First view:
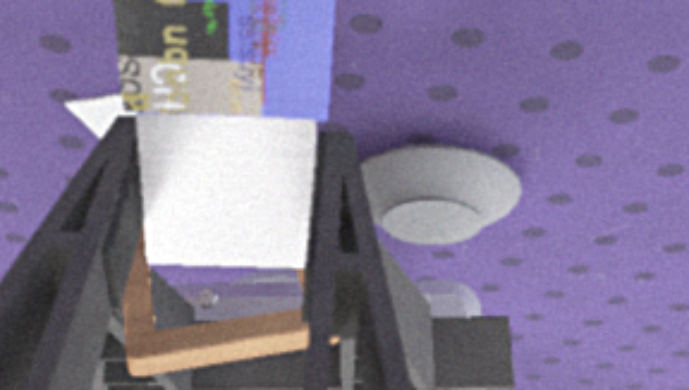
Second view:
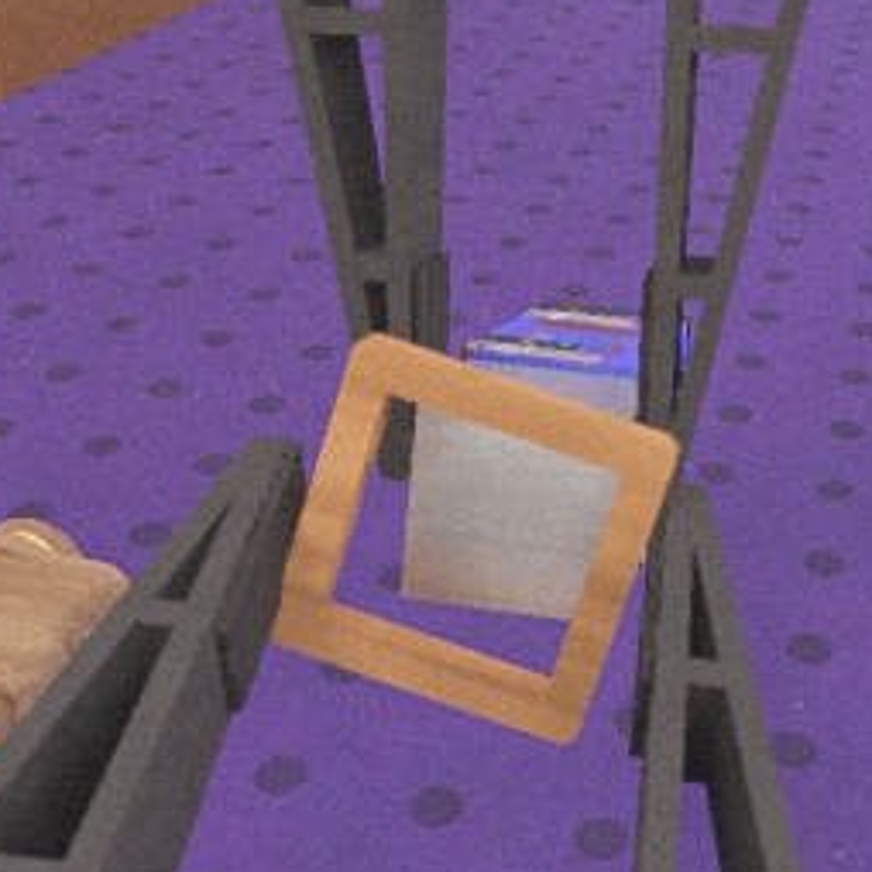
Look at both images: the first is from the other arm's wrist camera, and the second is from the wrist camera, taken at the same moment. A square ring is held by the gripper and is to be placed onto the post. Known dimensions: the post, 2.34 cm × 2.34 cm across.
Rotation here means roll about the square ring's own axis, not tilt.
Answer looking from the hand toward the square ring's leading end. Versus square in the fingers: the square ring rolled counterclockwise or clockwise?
Clockwise
